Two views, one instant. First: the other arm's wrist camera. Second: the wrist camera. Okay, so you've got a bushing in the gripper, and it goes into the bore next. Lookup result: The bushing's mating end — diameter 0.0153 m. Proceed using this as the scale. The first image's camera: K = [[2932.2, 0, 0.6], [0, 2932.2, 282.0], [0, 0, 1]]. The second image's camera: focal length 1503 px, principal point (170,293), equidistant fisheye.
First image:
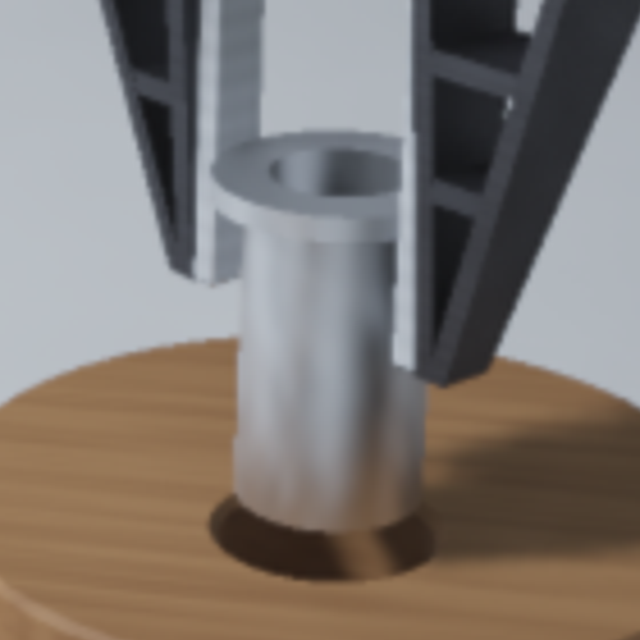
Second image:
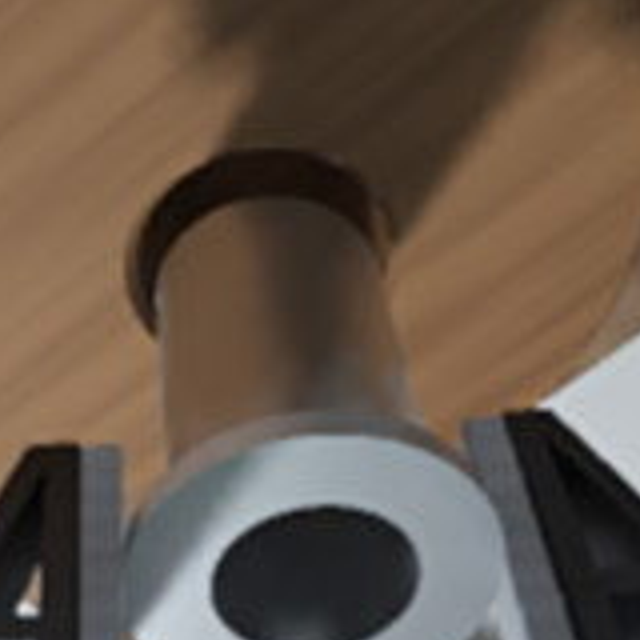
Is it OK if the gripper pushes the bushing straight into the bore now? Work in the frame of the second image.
Yes. It's lined up and straight, so push it straight in.
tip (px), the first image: (328,490)
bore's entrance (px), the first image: (326,527)
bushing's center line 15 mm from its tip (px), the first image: (335,322)
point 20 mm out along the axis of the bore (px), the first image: (335,304)
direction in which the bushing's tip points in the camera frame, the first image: [0.01, 0.93, 0.37]
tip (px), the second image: (269,294)
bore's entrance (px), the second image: (264,266)
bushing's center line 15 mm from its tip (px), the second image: (291,433)
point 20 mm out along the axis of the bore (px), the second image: (294,449)
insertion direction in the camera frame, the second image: [-0.04, -0.56, 0.83]
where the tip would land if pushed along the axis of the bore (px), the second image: (264,266)
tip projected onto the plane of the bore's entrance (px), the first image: (326,527)
